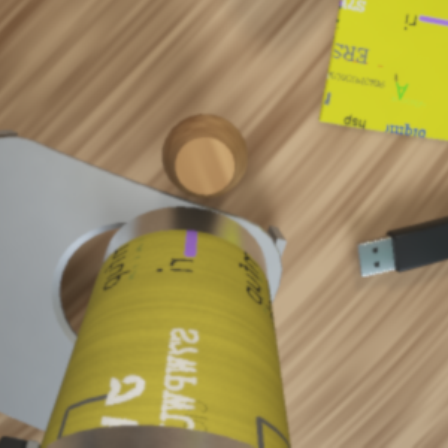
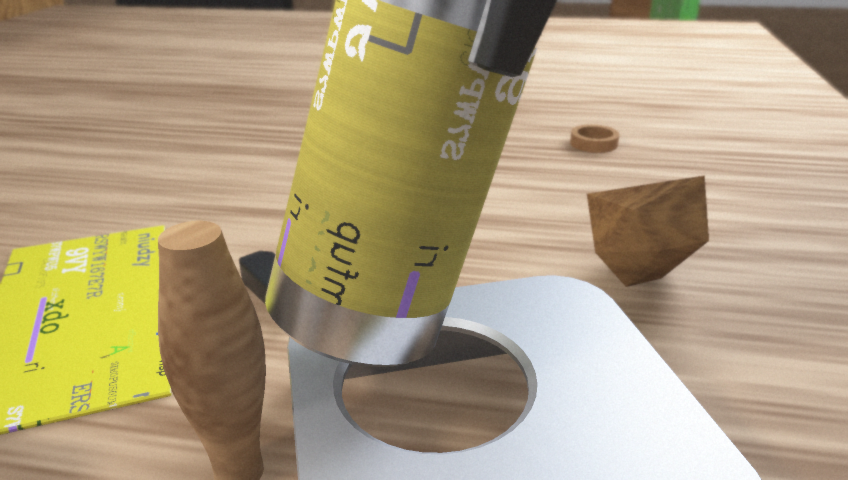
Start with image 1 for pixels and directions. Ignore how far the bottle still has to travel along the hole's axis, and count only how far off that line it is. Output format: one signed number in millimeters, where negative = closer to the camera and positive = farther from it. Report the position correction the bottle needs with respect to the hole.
18

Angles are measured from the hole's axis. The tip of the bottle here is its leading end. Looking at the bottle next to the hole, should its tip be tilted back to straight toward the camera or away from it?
Its tip should be tilted back away from the camera.

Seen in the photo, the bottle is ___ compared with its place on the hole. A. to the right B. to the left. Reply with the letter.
A
